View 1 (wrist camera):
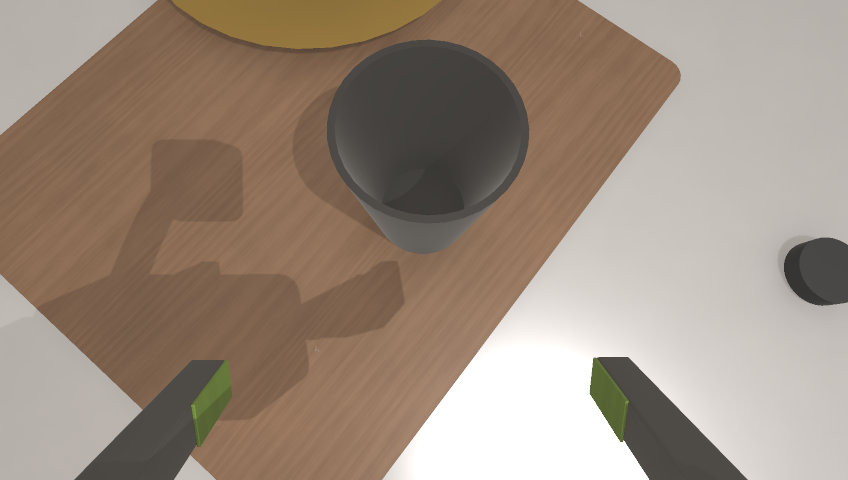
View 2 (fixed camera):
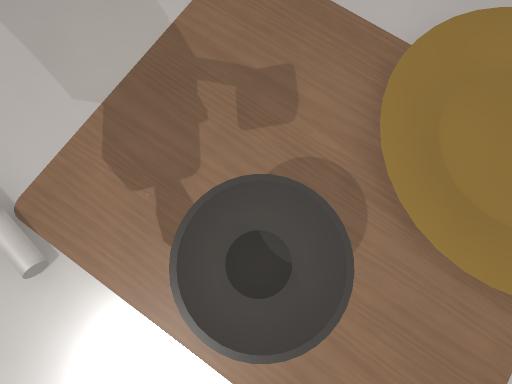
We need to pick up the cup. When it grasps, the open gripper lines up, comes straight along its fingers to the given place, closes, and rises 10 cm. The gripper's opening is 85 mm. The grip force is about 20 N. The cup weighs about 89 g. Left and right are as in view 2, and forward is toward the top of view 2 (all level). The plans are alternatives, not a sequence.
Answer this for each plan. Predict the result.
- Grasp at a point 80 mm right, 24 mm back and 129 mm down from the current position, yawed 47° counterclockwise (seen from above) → It slips out as the fingers close.
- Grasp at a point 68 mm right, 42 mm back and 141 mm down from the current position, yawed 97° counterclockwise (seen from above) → A finger hits the cup on the way in.
